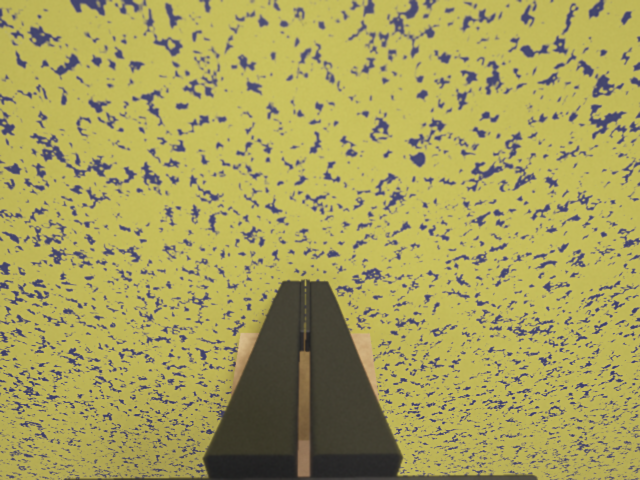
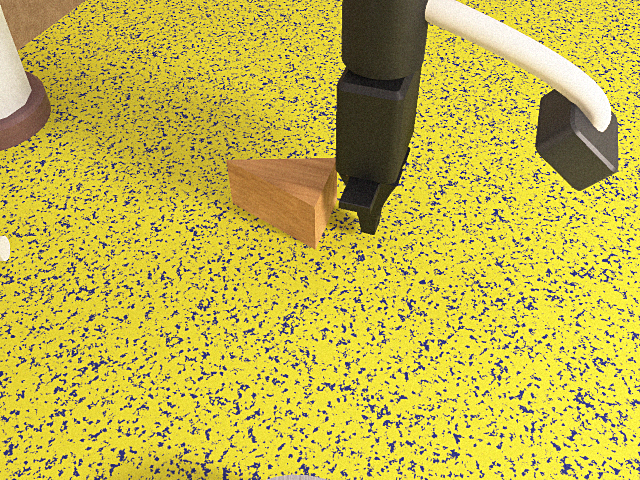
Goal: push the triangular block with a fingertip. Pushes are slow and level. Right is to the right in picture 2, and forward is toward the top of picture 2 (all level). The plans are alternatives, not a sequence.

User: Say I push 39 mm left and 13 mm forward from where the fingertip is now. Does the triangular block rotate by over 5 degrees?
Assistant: No.

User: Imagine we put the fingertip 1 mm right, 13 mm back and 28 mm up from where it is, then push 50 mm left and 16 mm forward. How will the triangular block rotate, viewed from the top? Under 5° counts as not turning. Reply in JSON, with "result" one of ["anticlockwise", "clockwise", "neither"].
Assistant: {"result": "clockwise"}

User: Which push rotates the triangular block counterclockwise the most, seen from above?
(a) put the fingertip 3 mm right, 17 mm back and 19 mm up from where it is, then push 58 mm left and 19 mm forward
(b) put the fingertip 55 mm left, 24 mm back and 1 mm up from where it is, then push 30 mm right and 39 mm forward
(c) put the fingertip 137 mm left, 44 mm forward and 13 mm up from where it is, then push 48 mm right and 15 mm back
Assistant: (b)

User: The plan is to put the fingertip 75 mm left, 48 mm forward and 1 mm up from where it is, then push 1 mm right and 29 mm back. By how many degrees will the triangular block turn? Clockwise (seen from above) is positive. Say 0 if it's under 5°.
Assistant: -40

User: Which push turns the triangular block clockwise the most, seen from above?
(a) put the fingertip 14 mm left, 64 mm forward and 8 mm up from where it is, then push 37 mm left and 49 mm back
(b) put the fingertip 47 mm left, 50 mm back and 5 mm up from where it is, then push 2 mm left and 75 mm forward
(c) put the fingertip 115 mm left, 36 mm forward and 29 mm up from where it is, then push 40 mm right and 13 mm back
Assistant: (a)

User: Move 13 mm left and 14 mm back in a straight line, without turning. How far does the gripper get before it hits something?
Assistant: All the way

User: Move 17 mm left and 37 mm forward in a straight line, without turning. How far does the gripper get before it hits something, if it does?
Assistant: About 31 mm

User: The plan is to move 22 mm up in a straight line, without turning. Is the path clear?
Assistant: Yes

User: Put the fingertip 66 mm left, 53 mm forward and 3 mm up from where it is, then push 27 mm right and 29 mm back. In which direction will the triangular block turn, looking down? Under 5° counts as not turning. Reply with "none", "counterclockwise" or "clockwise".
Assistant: clockwise

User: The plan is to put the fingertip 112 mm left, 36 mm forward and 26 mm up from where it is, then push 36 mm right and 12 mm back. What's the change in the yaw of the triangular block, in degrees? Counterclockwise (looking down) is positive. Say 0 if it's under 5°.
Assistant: 0

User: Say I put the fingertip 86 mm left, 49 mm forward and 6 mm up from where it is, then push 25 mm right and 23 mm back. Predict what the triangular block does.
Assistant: It slides, and turns counterclockwise by about 30° (seen from above).

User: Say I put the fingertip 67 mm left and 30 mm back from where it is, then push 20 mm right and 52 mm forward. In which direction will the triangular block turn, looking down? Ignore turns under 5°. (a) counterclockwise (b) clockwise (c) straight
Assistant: a

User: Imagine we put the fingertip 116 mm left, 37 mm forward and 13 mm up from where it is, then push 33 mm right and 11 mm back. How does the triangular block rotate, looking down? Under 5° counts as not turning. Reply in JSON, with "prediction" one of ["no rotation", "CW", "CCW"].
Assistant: {"prediction": "no rotation"}

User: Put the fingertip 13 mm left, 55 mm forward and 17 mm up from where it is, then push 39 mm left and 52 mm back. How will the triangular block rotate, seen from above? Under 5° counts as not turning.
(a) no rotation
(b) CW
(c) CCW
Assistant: b

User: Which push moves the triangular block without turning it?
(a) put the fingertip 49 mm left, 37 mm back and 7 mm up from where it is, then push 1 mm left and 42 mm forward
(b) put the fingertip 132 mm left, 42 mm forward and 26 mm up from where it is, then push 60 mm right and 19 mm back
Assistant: (b)
